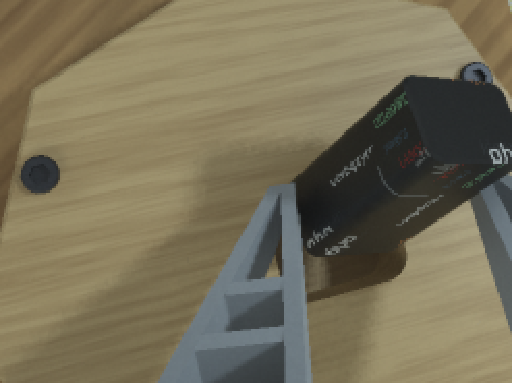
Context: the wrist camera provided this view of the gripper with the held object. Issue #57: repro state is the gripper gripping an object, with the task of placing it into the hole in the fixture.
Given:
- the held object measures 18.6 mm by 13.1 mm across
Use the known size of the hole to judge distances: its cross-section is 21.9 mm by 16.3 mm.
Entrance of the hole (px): (339, 242)
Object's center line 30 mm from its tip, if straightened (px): (401, 206)
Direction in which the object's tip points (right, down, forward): [-0.51, 0.51, 0.69]
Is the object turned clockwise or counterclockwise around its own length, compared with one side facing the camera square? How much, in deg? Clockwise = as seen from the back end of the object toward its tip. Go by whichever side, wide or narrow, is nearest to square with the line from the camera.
Clockwise, 27.7°
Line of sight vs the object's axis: 42.2°
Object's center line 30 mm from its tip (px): (462, 123)
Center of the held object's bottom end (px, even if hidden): (342, 216)
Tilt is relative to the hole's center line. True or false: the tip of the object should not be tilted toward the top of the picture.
False
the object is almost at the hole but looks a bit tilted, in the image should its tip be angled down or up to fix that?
its tip should be angled up.
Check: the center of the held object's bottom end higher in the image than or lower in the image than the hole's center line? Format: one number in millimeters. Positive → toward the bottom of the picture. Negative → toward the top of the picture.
-4
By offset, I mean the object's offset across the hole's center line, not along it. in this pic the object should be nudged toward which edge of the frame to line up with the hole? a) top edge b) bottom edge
b
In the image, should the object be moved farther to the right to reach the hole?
Yes
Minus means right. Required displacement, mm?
-1 mm
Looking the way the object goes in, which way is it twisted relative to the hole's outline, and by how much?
Clockwise, 6.6°
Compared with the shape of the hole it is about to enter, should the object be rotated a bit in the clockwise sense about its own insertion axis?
No
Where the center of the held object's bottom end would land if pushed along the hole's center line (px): (334, 218)
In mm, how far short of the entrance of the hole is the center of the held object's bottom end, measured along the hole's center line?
Unclear from nearly end-on: roughly 0 to 13 mm. A look from the side would settle it.
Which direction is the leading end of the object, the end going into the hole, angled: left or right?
left
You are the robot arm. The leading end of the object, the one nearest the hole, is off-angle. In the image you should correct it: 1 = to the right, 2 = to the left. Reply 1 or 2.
1
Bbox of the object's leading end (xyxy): [286, 181, 397, 256]
